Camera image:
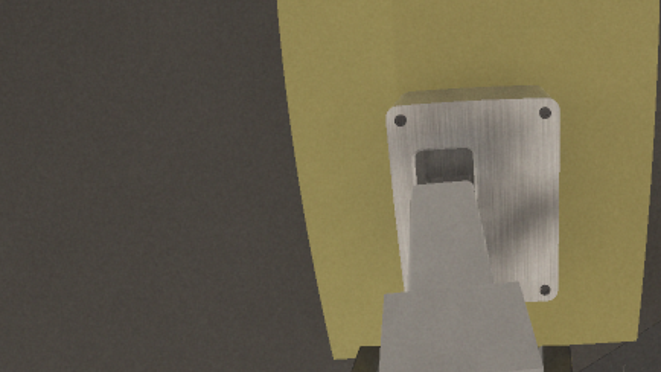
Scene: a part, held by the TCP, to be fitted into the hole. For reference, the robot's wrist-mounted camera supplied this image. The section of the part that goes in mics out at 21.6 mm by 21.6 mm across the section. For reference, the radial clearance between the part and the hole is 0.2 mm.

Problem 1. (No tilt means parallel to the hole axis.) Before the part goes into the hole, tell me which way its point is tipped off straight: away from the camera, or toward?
Toward

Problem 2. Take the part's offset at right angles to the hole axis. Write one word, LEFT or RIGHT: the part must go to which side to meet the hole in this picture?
LEFT

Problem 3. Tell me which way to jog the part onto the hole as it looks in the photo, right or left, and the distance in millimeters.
Left, 1.1 millimeters

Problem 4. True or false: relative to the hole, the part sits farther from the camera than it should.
True

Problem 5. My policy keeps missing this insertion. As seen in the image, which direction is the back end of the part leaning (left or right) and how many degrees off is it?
Right, 5 degrees
